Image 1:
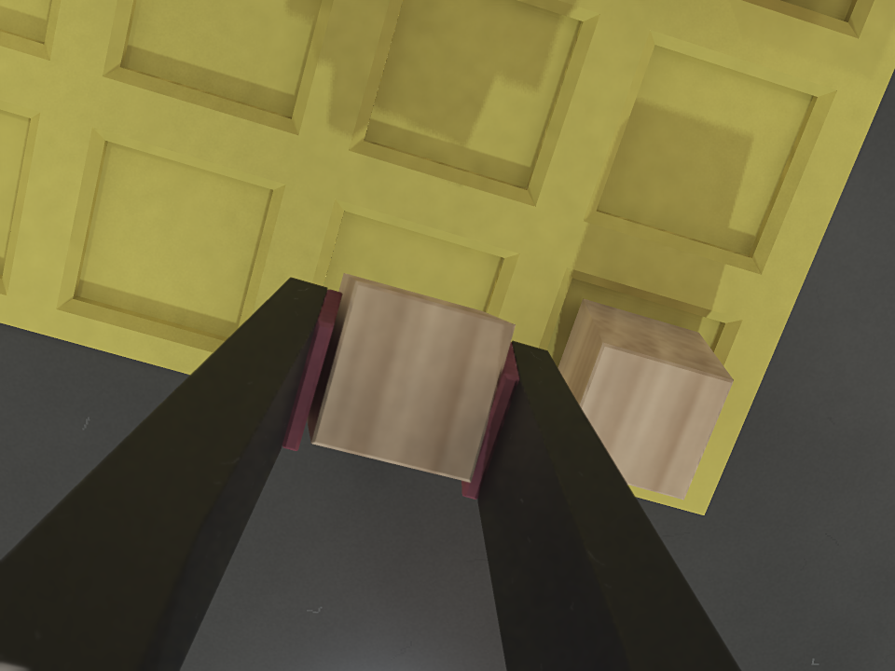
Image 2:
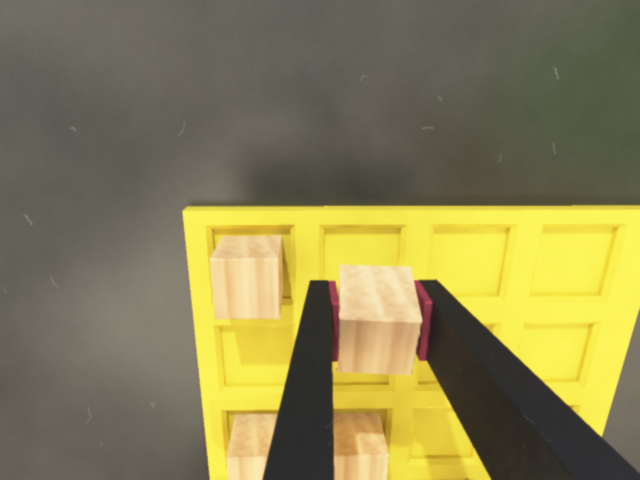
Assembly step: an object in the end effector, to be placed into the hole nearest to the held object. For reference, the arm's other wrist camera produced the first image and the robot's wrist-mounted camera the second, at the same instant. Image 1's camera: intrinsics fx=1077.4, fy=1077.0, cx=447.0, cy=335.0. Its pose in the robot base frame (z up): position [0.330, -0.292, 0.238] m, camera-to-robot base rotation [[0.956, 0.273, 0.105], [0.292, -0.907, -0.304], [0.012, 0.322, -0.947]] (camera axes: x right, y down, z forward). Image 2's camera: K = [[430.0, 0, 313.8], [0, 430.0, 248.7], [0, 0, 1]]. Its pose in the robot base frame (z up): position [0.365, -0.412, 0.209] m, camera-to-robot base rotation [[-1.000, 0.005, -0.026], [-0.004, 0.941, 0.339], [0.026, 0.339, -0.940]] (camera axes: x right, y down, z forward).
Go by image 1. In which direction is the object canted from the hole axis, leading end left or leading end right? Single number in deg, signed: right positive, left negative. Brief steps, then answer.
Leading end at (393, 360)
20 mm back along its center line: (409, 378)
If it were straight, that would be at (388, 409)
The difference has a component of 17.7 px right
At about 7.11 px/mm, that's 17.7 / 7.11 = 2.5 mm
Its tail end leans asin(2.5 / 20) = 7° that way, so its leading end points left
=> -7
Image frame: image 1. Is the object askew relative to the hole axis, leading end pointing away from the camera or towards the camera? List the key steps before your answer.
Leading end at (393, 360)
20 mm back along its center line: (409, 378)
If it were straight, that would be at (388, 409)
The difference has a component of 31.1 px towards the camera
At about 6.6 px/mm, that's 31.1 / 6.6 = 4.7 mm
Its tail end leans asin(4.7 / 20) = 14° that way, so its leading end points away from the camera
=> away
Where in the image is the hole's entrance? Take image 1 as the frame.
(401, 314)
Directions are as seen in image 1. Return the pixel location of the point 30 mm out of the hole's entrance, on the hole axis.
(395, 373)
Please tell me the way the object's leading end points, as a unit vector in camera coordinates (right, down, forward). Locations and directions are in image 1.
[-0.16, -0.10, 0.98]
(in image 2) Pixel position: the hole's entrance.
(361, 265)
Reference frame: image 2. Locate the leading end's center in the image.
(372, 291)
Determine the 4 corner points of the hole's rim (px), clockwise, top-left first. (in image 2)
(324, 229), (402, 229), (396, 299), (323, 300)
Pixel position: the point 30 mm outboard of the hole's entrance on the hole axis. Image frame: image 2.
(373, 300)
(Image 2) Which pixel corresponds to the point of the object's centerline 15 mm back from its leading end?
(375, 323)
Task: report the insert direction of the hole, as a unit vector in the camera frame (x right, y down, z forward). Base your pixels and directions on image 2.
[-0.03, -0.34, 0.94]
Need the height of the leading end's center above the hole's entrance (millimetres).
23.9
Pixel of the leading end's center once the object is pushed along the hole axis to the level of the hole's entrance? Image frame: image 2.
(362, 265)
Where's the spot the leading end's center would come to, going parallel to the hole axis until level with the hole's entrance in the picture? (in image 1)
(398, 315)
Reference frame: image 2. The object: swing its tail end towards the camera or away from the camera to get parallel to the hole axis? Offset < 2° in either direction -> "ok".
towards
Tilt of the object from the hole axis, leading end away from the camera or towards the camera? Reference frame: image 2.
towards
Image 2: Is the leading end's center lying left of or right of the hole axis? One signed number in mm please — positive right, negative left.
0.5
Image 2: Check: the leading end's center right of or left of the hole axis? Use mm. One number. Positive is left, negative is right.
-0.5
